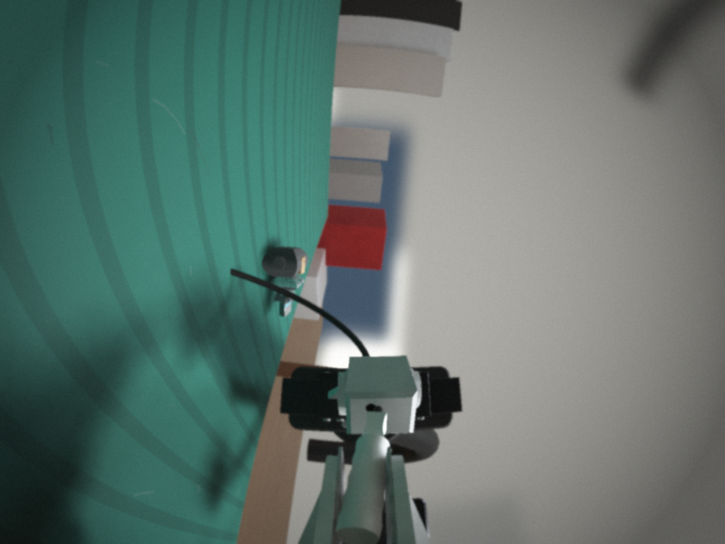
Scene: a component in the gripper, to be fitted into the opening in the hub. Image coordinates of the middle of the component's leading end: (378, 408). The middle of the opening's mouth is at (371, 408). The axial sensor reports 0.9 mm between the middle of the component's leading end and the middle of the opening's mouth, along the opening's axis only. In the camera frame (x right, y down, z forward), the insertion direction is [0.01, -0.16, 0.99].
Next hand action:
Tilt the component's rear end 7° to the right and 4° further from the camera, pivoting on its tip. Shift the component 2.9 mm to the left. Then slide it straight in.
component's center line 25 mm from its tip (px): (372, 449)
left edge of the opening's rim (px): (365, 408)
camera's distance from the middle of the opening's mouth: 11.7 cm
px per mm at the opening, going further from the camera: 1.9
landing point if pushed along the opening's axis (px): (378, 406)
